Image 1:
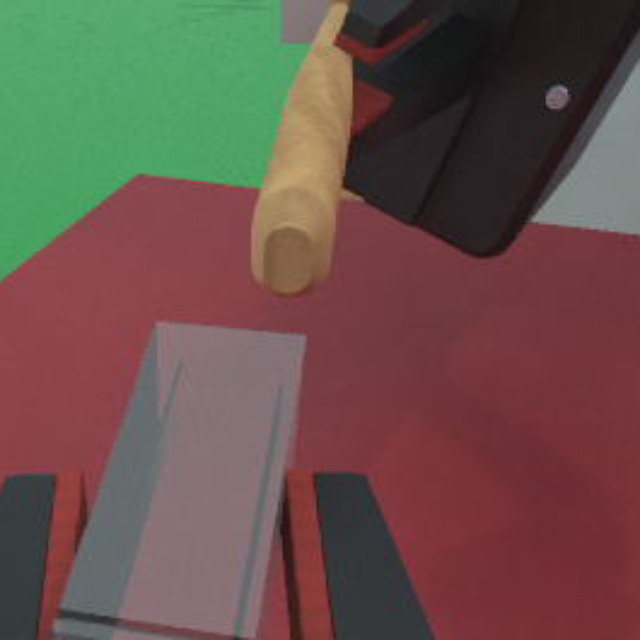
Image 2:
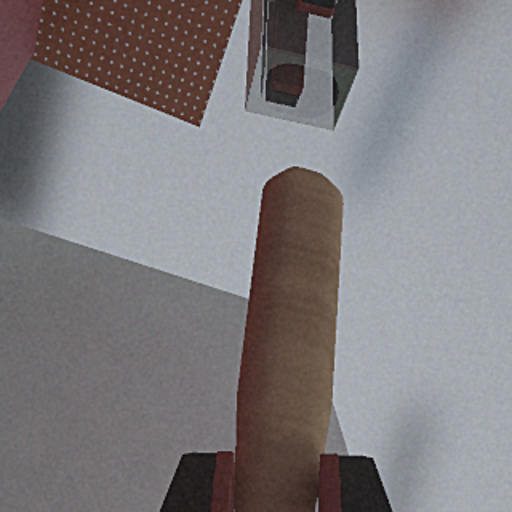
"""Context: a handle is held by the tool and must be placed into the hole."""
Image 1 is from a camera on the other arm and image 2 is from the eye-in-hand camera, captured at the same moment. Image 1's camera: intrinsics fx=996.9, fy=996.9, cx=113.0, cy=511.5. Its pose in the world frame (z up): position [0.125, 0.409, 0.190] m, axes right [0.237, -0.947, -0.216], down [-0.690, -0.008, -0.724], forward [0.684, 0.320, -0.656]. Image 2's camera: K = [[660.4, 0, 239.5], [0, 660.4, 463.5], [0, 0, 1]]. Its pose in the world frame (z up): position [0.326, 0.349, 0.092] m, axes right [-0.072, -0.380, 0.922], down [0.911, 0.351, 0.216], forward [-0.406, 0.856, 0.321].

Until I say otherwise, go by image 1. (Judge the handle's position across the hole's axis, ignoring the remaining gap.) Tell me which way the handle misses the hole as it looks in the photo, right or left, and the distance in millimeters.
Right, 3.0 millimeters
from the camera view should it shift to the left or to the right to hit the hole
to the left
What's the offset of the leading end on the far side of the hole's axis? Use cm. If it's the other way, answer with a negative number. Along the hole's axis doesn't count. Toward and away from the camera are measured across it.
-0.04
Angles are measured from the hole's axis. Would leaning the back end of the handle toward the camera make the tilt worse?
No
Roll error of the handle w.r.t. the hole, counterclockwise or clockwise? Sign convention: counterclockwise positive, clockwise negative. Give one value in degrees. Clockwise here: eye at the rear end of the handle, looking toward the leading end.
-2
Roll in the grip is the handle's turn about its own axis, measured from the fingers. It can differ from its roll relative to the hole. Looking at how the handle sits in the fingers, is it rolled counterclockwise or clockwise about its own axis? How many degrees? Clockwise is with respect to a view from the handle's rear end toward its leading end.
Clockwise, 17°
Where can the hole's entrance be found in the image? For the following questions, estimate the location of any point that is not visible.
[227, 402]
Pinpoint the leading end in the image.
[287, 260]
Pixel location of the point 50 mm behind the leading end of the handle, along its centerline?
[321, 103]
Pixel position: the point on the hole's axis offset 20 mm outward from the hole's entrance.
[254, 291]
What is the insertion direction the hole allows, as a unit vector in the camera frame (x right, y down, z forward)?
[-0.23, 0.71, -0.66]
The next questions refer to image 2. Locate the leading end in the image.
[304, 182]
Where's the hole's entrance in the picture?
[299, 91]
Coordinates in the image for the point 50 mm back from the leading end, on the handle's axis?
[281, 432]
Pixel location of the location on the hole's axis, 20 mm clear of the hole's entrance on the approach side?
[299, 166]
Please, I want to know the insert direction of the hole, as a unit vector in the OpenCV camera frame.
[0.04, -0.92, 0.39]
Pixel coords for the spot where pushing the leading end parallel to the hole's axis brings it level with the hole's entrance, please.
[304, 78]
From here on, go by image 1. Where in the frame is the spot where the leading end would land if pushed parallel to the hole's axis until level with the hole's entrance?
[257, 405]
